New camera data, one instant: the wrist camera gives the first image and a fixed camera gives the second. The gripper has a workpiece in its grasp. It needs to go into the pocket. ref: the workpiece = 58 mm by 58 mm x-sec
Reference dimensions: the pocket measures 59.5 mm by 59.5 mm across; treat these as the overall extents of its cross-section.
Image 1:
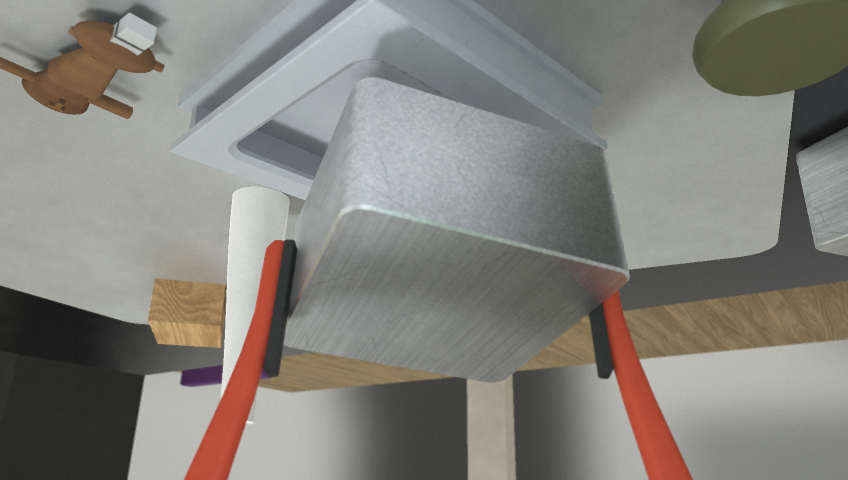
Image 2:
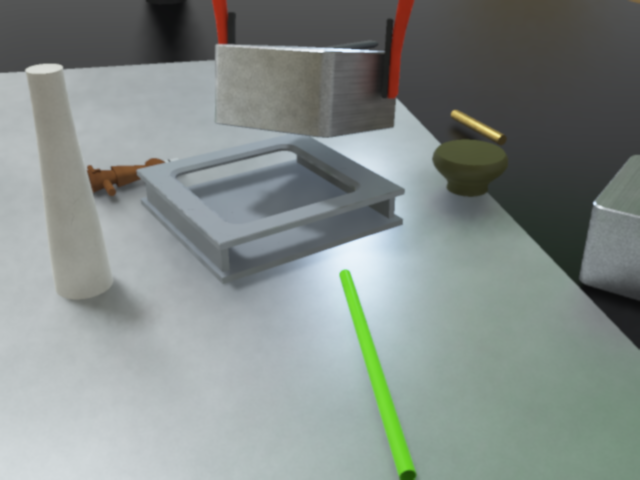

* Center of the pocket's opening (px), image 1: (383, 153)
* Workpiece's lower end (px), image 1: (439, 194)
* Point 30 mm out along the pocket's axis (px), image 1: (378, 258)
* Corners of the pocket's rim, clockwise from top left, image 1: (228, 152), (369, 58), (538, 154), (391, 214)
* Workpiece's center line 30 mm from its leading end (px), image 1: (439, 304)
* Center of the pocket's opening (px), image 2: (263, 179)
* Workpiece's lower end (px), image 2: (306, 125)
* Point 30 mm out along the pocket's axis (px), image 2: (260, 112)
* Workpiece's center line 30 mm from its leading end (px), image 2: (309, 53)
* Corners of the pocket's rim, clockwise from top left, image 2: (170, 171), (287, 143), (361, 187), (233, 224)
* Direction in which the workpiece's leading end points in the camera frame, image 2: [-0.05, 0.96, 0.26]
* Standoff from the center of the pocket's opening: 19.5 mm
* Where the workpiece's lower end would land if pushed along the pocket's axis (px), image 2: (306, 167)
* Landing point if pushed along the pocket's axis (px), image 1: (440, 122)
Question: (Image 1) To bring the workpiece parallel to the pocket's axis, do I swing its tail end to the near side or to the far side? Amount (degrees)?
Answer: Far side, 14°
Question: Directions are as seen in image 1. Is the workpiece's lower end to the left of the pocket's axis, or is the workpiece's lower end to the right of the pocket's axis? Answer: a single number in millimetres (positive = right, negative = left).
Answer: 14.6
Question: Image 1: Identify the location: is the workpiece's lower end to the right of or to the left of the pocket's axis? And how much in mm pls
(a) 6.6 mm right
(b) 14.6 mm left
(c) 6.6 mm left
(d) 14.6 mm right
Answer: d
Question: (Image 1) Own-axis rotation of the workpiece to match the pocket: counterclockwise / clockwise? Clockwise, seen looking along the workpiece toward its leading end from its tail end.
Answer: Clockwise
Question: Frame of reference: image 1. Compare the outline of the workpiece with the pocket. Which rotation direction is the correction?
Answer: Clockwise
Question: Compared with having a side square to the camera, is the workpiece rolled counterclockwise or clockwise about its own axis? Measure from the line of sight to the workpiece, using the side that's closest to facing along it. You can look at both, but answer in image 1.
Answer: Clockwise
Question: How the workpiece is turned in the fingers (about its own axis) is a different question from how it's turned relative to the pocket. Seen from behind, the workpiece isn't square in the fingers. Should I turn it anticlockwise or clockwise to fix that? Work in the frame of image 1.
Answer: anticlockwise
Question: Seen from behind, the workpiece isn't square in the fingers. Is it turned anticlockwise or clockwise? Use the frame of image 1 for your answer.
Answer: clockwise
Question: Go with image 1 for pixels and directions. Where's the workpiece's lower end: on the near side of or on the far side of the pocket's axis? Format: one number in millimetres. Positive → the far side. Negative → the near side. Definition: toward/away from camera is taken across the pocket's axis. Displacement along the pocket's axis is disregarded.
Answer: -16.9
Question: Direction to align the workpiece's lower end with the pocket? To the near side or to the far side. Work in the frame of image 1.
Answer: Far side
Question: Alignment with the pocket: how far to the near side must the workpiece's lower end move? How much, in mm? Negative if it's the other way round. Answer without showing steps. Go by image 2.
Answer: 11.8
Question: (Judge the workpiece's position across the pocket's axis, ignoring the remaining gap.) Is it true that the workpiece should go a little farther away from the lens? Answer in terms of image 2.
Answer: No
